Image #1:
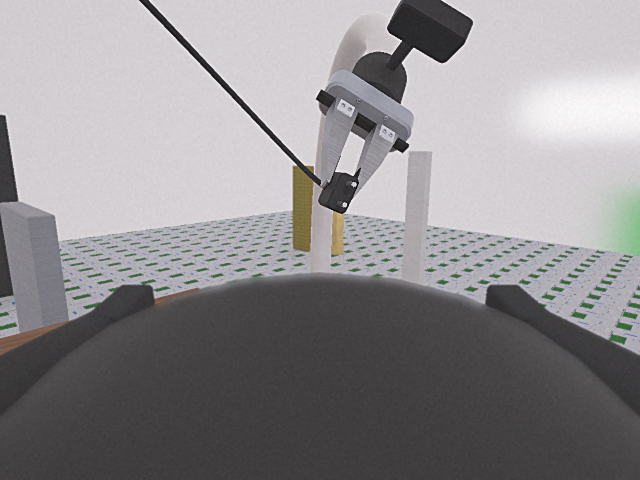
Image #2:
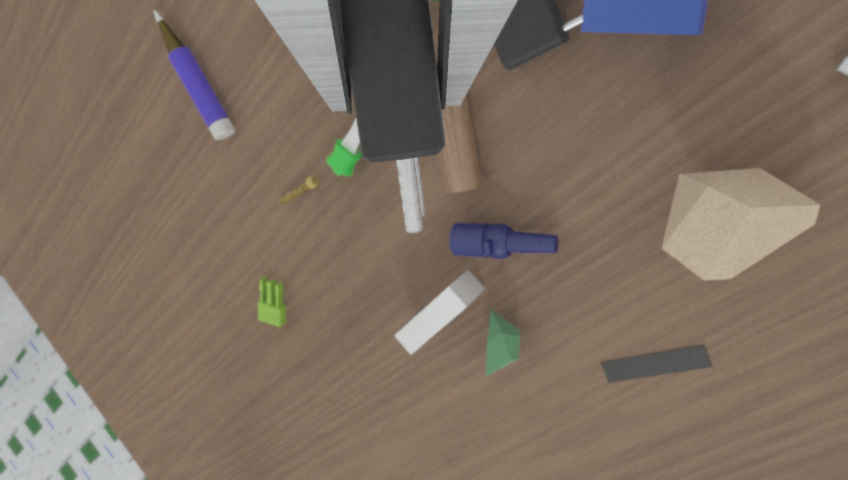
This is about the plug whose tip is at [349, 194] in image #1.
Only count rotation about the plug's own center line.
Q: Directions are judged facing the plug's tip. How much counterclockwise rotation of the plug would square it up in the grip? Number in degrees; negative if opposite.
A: -5
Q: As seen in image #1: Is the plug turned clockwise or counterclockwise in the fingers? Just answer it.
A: counterclockwise
